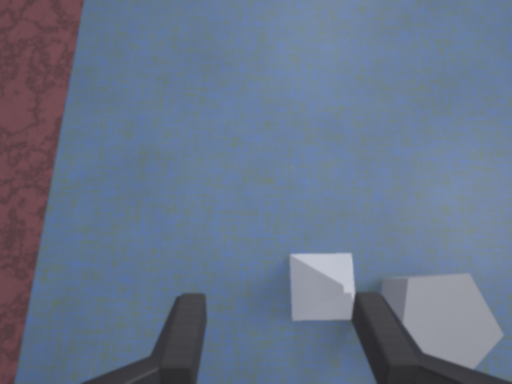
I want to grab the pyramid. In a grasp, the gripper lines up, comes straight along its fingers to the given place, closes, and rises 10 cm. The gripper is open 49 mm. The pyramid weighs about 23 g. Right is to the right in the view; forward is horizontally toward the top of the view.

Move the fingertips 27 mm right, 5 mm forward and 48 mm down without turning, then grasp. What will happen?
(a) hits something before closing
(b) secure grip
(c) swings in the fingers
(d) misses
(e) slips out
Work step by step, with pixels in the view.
Open fingertips: (275, 288) and (376, 287)
Their height above the table: 35 mm
Way in: clear.
The fingers overlap it by 11 mm from their tips.
Width at the pads: 15 mm
Once gripped, the pads press on it about 20° from head-on.
Weight: about 23 g
Center of mass: (328, 286)
The pads can hold that.
Answer: b
